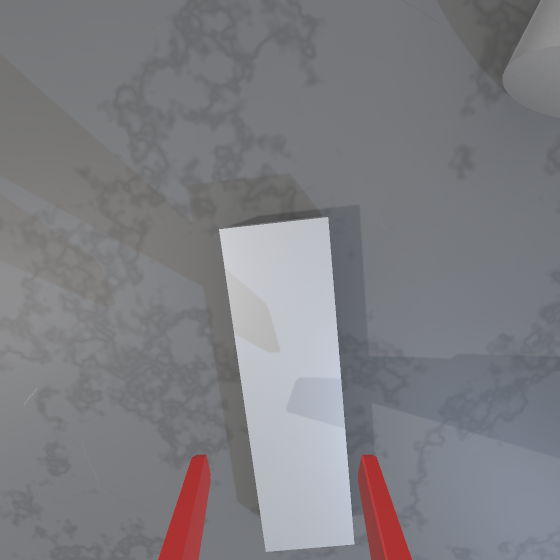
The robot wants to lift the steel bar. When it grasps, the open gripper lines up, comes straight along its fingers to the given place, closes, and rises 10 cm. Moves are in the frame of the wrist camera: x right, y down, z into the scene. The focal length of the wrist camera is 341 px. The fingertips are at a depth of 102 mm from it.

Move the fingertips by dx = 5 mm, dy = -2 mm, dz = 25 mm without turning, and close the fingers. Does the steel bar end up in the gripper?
No

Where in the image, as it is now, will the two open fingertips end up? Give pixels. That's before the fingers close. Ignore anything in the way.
(235, 424) and (357, 424)

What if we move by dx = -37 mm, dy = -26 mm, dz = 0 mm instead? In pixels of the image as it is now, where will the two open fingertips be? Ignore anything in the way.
(85, 377) and (236, 376)

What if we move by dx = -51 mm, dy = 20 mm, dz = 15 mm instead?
(69, 500) and (200, 500)
